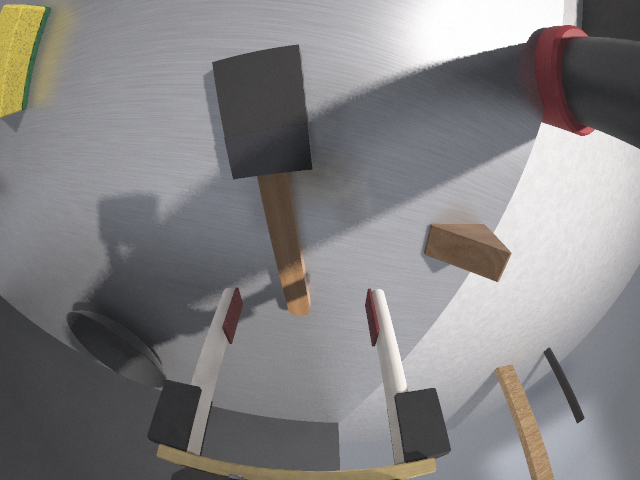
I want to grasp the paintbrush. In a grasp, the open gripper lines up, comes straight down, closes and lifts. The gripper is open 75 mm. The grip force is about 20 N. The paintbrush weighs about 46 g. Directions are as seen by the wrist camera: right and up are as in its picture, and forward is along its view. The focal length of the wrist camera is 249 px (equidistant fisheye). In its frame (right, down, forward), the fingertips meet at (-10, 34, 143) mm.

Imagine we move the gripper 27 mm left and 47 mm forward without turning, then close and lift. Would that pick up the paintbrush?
Yes.

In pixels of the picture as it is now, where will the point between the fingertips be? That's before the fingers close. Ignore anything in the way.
(272, 282)
